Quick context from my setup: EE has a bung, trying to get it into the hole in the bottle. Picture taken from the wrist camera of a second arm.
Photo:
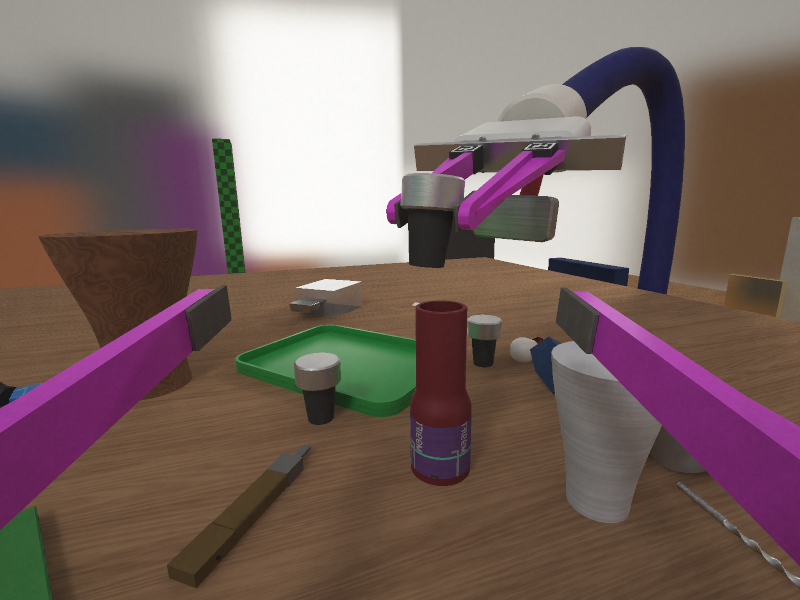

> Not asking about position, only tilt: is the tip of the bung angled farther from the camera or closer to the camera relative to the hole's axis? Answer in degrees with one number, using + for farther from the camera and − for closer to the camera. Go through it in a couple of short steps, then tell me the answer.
If it were straight, the bung would be seen about 82° from end-on
It's seen about 84° from end-on
Its back end leans 84 - 82 = 2° farther from the camera, so its tip points closer to the camera
So: -2
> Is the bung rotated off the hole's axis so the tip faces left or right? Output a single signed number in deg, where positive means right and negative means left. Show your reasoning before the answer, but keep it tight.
Tip at (426, 265)
30 mm back along its center line: (432, 198)
If it were straight, that would be at (426, 197)
The difference has a component of 5.9 px right
At about 2.27 px/mm, that's 5.9 / 2.27 = 2.6 mm
Its back end leans asin(2.6 / 30) = 5° that way, so its tip points left
So: -5
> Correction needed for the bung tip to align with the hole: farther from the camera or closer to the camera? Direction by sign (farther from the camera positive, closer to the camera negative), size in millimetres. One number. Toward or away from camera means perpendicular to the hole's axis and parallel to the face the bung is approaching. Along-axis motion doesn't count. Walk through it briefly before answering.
Tip at (426, 265), hole at (441, 306)
Gap along the axis ≈ 18.6 mm
Pushed straight in, it lands at (426, 304)
Its miss has a component of 1.3 px farther from the camera
Scale that way ≈ 0.52 px/mm
Offset = 1.3 / 0.52 = 2.5 mm
So: -2.5
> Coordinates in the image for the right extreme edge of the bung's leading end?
(443, 267)
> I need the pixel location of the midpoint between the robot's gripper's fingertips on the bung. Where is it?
(425, 218)
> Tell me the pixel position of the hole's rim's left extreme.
(419, 306)
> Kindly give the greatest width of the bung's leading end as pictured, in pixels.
35 px
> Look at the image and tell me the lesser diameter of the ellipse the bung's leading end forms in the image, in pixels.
3 px
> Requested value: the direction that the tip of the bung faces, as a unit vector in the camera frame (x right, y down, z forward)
[-0.07, 0.98, 0.19]
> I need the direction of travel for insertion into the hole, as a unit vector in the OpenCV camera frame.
[0.02, 0.97, 0.23]
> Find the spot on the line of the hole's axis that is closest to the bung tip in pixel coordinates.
(441, 266)
